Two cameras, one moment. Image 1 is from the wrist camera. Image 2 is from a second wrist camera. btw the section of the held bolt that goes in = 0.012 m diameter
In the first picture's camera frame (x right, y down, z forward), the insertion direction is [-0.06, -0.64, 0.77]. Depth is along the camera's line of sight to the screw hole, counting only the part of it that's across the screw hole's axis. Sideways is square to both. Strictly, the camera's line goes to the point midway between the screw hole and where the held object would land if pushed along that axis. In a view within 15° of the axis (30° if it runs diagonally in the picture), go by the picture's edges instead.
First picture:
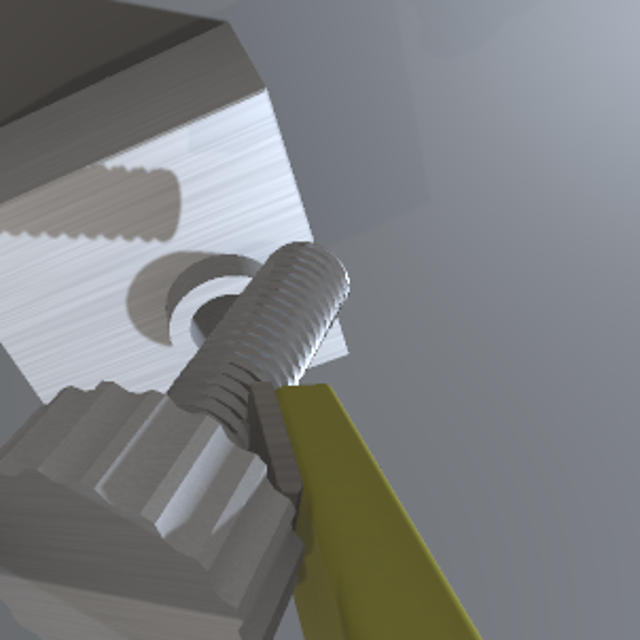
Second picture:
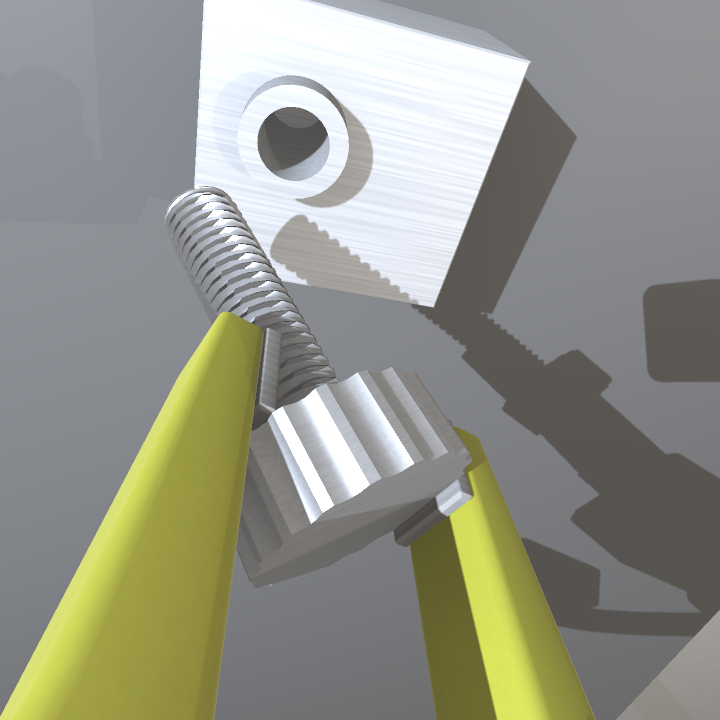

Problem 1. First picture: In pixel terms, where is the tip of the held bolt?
(307, 279)

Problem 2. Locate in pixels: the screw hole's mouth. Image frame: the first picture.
(228, 326)

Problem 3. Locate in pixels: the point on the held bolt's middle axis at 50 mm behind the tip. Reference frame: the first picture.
(126, 550)

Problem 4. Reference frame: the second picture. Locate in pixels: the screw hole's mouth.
(293, 145)

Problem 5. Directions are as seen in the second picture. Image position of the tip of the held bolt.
(199, 215)

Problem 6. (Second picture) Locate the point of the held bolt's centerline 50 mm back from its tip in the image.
(344, 480)

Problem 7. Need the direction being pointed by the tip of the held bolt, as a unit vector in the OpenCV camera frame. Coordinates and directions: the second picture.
[-0.48, -0.76, 0.44]

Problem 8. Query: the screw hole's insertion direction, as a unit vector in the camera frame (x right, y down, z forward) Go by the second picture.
[-0.06, -0.64, 0.77]

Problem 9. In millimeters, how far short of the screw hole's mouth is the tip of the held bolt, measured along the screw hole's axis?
10 mm

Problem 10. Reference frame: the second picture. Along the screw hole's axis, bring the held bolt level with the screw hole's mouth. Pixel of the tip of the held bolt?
(209, 190)

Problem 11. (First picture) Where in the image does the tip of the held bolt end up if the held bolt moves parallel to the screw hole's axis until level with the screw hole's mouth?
(290, 240)

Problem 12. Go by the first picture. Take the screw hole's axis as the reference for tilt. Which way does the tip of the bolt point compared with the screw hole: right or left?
Right

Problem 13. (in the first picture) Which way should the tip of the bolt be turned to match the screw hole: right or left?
Left

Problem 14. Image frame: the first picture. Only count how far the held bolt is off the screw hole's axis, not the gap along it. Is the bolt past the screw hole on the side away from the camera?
No

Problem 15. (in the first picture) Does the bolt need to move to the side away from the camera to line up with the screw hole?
Yes

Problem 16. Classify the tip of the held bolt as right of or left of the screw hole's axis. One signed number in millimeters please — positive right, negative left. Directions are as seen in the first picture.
13

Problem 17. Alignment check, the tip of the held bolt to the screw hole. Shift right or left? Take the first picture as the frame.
Left
